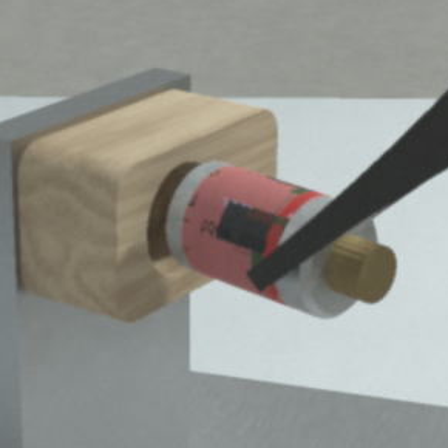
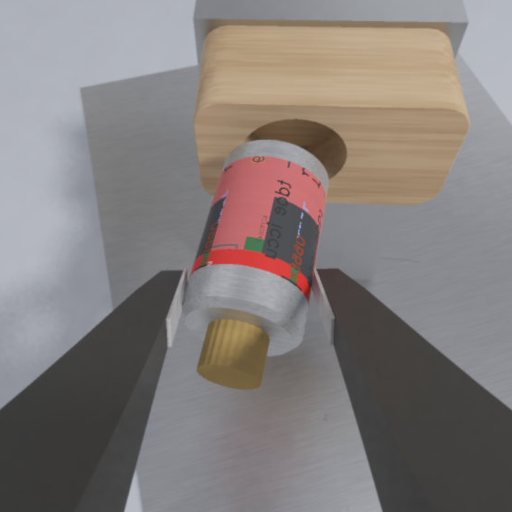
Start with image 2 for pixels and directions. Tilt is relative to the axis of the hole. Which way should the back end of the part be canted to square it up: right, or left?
It should be canted right.

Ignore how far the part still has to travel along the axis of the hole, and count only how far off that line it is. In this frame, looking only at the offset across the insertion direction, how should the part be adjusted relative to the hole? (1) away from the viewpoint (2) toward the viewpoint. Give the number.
1

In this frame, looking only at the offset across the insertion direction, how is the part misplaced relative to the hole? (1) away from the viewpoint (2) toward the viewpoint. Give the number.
2

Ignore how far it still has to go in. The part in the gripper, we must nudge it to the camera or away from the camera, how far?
Away from the camera, 5.8 mm.

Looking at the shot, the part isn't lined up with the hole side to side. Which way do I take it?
Right

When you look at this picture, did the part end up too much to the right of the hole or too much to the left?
left
